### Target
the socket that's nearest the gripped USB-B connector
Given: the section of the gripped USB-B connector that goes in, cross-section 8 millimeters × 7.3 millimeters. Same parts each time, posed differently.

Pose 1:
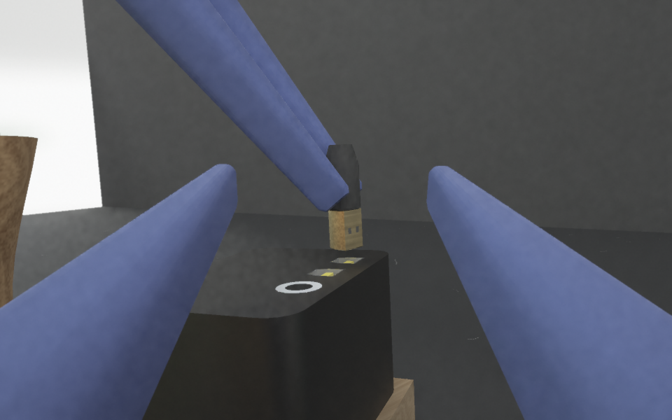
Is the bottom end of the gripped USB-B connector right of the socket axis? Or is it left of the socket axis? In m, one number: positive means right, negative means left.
-0.0002
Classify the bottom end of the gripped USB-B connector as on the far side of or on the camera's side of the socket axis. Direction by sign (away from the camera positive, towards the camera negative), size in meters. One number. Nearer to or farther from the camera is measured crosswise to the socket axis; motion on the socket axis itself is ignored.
-0.0014
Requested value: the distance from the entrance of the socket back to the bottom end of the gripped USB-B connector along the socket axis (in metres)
0.0042

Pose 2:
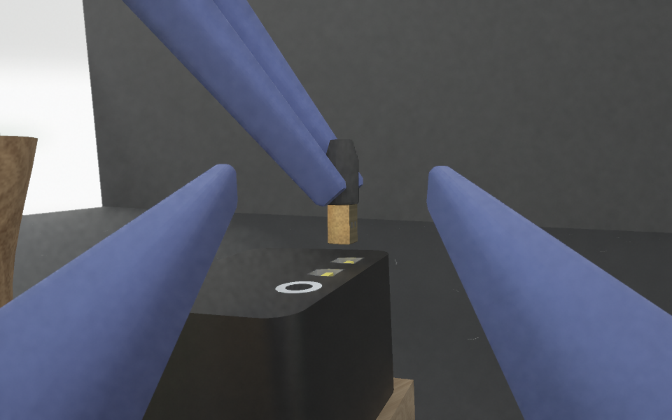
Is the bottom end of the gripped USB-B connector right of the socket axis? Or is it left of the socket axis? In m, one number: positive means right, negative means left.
-0.0011
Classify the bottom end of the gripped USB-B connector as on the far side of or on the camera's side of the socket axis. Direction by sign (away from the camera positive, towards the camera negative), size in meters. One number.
-0.0009
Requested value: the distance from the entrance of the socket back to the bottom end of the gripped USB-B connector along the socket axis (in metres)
0.0056
